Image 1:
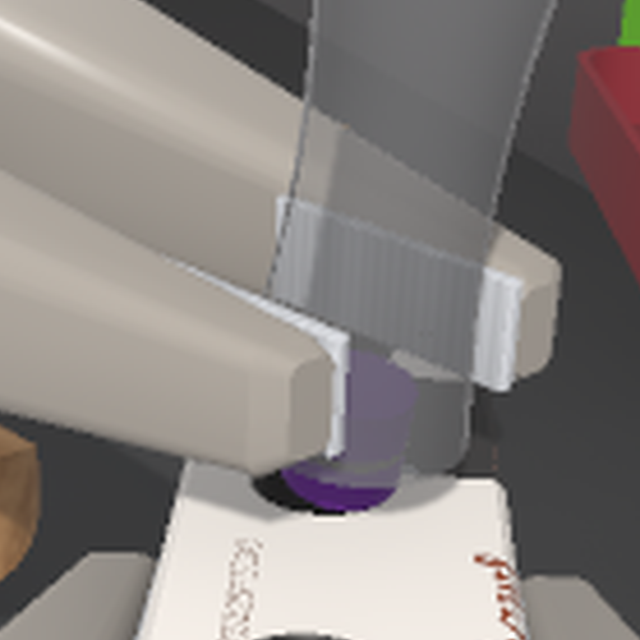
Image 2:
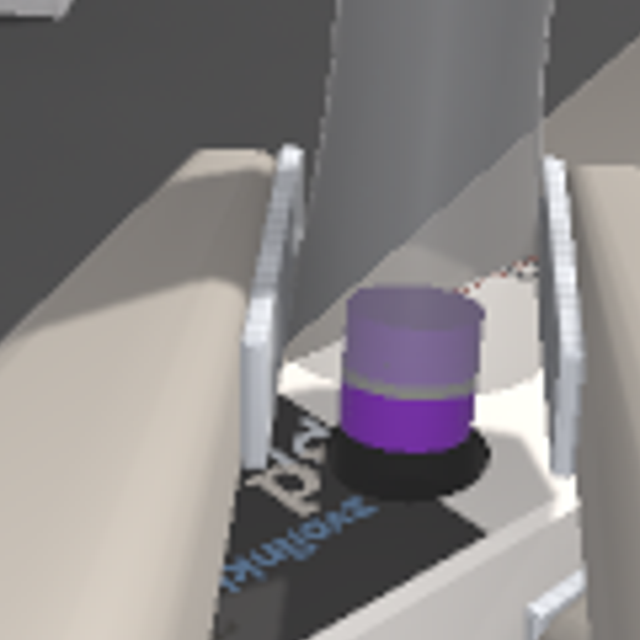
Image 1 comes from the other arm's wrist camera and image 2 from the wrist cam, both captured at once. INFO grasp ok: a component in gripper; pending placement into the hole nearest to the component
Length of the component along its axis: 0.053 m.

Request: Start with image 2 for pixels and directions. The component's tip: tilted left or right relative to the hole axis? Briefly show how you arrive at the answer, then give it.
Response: Tip at (404, 425)
30 mm back along its center line: (442, 22)
If it were straight, that would be at (420, 45)
The difference has a component of 21.3 px right
At about 14.78 px/mm, that's 21.3 / 14.78 = 1.4 mm
Its tail end leans asin(1.4 / 30) = 3° that way, so its tip points left
Final answer: Left
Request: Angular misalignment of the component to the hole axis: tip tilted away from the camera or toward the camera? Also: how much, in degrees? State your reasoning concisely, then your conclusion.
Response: If it were straight, the component would be seen about 56° from end-on
It's seen about 67° from end-on
Its tail end leans 67 - 56 = 11° away from the camera, so its tip points toward the camera
Final answer: Toward, 11°
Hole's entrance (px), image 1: (322, 481)
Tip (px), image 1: (338, 475)
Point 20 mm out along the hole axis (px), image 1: (334, 250)
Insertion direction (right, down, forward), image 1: [-0.07, 0.88, 0.47]
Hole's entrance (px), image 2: (406, 451)
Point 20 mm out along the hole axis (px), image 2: (416, 205)
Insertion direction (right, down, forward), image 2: [-0.06, 0.91, 0.41]
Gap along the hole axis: 1.1 mm
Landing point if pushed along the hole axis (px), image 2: (404, 438)
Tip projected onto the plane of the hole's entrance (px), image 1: (338, 487)
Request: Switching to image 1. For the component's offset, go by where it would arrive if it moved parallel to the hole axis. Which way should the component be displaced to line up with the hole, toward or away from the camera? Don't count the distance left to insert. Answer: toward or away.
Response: away
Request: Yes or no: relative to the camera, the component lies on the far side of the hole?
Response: No
